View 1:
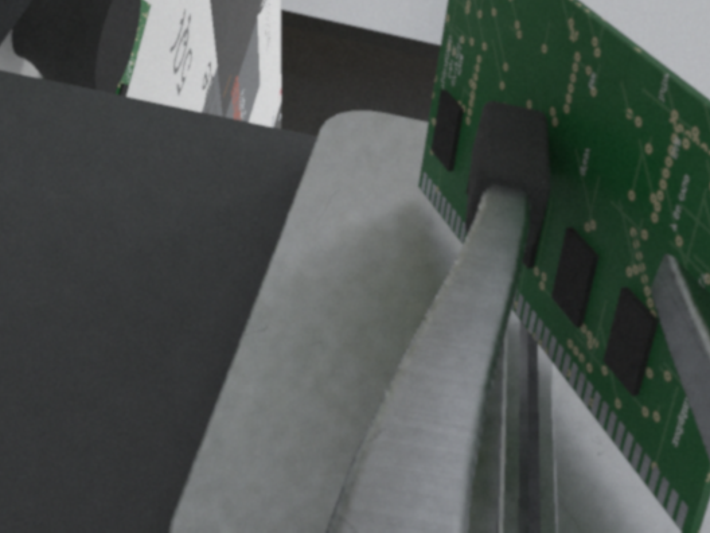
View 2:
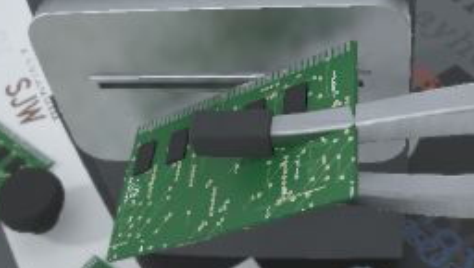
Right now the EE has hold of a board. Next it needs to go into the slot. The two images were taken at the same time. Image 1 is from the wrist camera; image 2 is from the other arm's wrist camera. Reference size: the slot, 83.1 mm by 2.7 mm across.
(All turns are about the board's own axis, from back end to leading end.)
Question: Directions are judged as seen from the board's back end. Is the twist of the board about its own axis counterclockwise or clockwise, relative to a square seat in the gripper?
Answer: Counterclockwise
